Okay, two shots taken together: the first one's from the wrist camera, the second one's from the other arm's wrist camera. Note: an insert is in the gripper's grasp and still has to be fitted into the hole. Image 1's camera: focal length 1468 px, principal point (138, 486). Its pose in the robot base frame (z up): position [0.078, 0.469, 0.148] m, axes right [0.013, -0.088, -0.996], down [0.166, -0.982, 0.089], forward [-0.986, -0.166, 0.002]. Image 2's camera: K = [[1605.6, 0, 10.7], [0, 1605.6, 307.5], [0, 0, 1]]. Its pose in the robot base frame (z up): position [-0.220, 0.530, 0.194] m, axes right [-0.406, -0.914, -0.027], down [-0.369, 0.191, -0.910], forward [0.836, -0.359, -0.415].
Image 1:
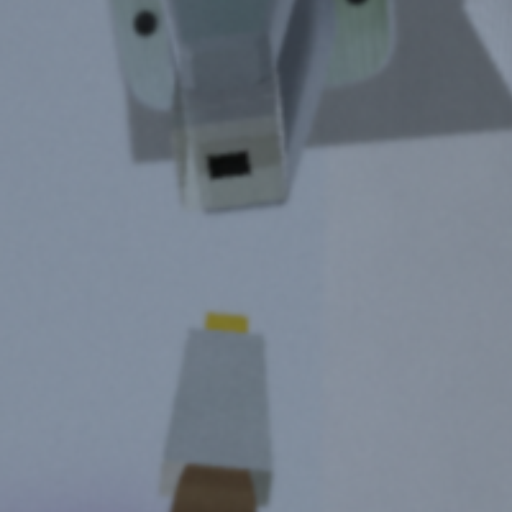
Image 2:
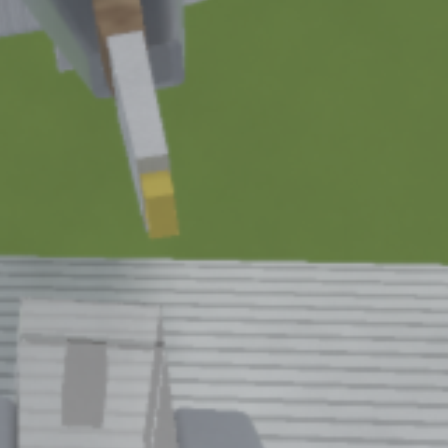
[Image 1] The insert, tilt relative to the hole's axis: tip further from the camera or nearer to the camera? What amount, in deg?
further, 2.4 deg
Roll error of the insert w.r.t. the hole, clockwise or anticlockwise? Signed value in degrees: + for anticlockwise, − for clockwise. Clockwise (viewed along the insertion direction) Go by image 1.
-13.1
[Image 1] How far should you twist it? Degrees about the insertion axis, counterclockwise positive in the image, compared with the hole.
+13.1
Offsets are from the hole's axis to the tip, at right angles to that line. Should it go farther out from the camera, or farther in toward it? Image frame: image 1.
Farther in toward the camera, 8.3 mm.
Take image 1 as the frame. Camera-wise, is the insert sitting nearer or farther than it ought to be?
farther
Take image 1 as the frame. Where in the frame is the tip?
(226, 324)
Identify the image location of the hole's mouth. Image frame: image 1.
(228, 165)
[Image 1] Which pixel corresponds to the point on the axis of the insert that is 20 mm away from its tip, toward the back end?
(220, 410)
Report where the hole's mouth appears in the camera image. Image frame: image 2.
(83, 367)
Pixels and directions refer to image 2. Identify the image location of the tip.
(162, 216)
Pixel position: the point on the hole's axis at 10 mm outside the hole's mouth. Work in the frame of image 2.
(81, 306)
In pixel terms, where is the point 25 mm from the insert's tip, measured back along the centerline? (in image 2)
(137, 109)
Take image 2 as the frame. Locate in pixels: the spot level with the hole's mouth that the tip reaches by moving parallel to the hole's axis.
(182, 362)
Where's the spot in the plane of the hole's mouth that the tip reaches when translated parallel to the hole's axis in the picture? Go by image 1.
(229, 226)
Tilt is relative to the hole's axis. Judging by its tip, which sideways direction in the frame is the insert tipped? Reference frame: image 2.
Right
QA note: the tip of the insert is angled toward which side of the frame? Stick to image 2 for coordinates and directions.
Right
